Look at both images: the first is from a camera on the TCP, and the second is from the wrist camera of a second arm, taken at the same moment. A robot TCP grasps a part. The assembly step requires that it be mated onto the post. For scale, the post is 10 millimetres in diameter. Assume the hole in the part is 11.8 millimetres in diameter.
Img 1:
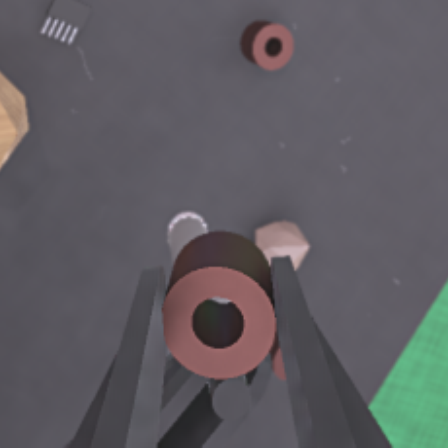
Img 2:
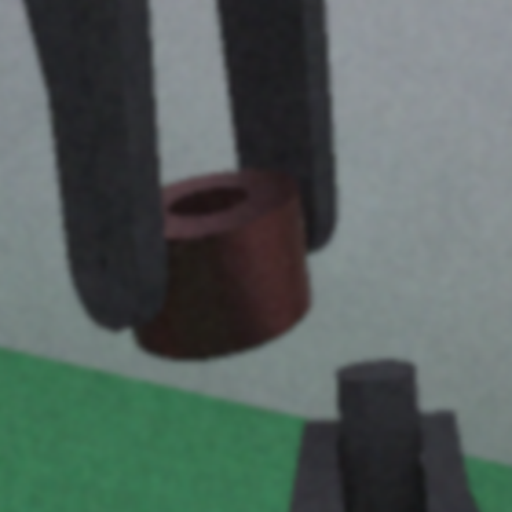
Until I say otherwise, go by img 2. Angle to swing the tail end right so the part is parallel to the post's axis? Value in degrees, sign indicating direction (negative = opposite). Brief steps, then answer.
Leading end at [224, 315]
10 mm back along its center line: [214, 246]
If it were straight, that would be at [221, 241]
The difference has a component of 6.1 px left
At about 7.06 px/mm, that's 6.1 / 7.06 = 0.9 mm
Its tail end leans asin(0.9 / 10) = 5° that way, so its leading end points right
So: 5
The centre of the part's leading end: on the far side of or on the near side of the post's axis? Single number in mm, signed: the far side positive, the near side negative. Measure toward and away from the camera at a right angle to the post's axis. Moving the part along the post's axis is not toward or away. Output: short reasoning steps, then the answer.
Img 2: leading end at [224, 315], post at [375, 369]
Img 1: leading end at [222, 280], post at [231, 399]
Let g be the gap along the axis, d the offset away from img 2's camera, and s the offset to the right in img 2
s ≈ -19.4 mm
In img 2 it looks 8.4 mm out along the axis: 0.97 g + 0.23 d + 0.02 s = 8.4
In img 1 it looks 5.3 mm across the axis (right is positive): 0.76 d + 0.65 s = 5.3
Solving: g = 3.5 mm, d = 23.6 mm
So: 23.6
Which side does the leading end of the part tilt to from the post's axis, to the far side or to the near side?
Far side
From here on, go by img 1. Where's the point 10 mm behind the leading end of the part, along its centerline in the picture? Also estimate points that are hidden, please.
[219, 304]
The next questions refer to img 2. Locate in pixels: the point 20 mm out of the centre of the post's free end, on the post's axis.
[364, 198]
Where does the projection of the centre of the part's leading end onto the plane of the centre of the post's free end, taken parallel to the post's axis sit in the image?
[225, 341]
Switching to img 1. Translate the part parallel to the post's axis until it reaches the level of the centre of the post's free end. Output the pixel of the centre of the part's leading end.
[220, 274]
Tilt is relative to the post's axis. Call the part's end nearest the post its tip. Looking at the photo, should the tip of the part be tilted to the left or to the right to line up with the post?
To the left.
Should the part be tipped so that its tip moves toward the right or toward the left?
Its tip should move toward the left.
